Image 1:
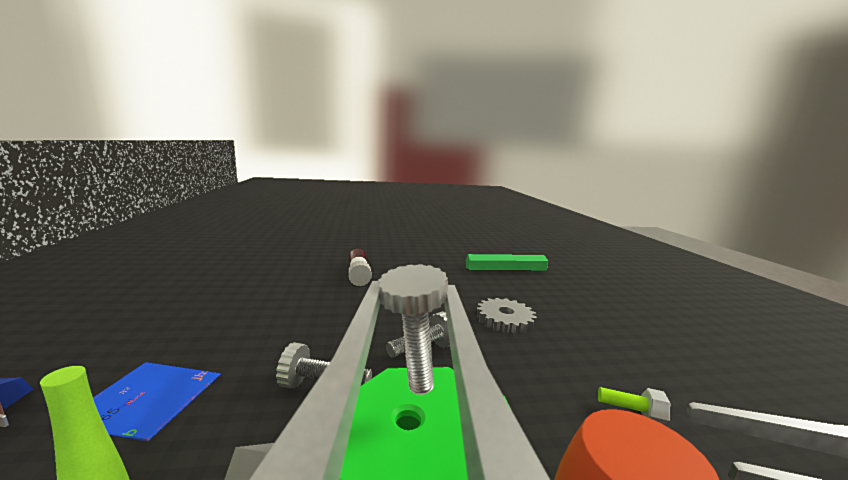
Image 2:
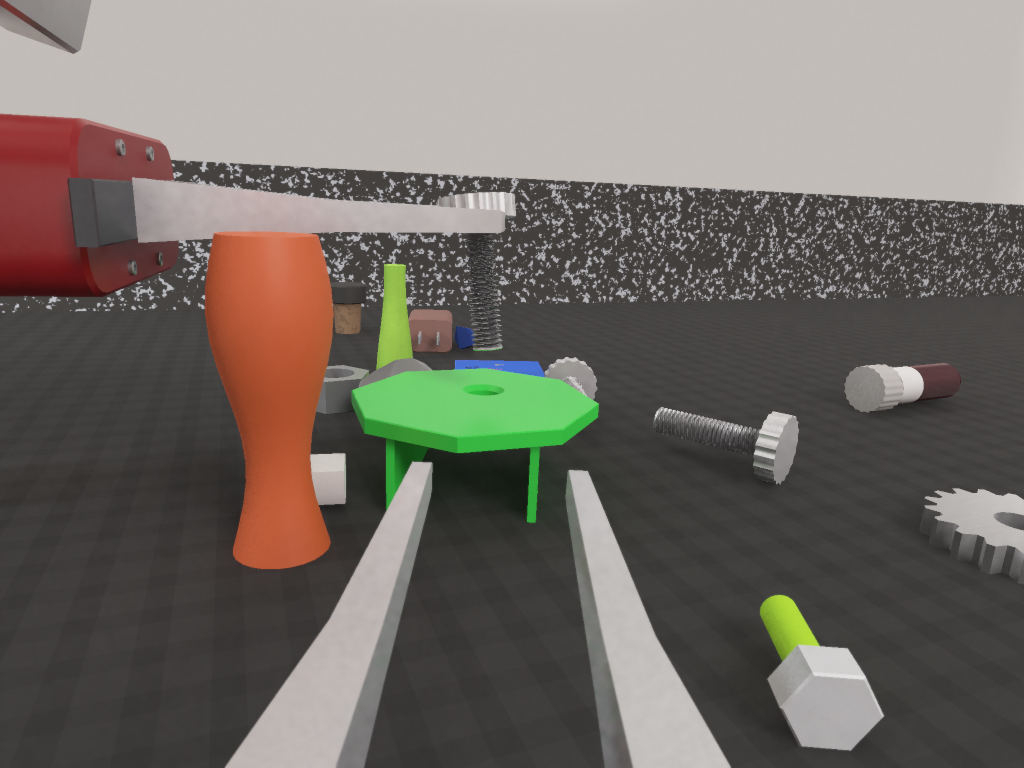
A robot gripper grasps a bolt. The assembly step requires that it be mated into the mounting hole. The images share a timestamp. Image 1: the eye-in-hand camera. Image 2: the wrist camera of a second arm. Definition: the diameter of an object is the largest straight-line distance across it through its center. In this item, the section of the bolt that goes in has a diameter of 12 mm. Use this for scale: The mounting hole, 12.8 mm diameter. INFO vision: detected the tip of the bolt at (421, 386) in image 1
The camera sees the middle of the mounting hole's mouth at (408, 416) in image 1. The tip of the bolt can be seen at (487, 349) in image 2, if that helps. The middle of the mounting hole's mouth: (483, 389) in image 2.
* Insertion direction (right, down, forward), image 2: [-0.04, 0.97, 0.26]
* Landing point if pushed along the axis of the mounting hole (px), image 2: (486, 393)
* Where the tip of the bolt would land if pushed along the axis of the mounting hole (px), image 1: (419, 416)
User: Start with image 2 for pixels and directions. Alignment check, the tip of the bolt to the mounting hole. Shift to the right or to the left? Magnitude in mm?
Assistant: 1 mm left
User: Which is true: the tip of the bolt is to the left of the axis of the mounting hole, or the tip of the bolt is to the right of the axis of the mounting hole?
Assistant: Right
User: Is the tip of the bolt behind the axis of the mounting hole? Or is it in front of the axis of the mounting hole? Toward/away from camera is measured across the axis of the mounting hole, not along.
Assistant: In front
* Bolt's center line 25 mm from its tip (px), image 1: (417, 342)
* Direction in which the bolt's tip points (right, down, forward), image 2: [0.07, 0.98, 0.16]
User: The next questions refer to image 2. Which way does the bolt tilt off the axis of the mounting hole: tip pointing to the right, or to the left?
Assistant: Right
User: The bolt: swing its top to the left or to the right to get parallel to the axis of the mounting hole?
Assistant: Right
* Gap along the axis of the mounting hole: 18 mm
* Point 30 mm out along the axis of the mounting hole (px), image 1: (411, 363)
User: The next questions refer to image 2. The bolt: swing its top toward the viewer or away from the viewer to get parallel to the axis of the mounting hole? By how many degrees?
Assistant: 5.8 degrees toward
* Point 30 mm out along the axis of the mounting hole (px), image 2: (485, 315)
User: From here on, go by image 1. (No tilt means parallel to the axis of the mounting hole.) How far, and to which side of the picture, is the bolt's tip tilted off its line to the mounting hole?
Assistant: 6.7° to the right
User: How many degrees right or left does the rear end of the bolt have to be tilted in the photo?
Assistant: 6.7° right.
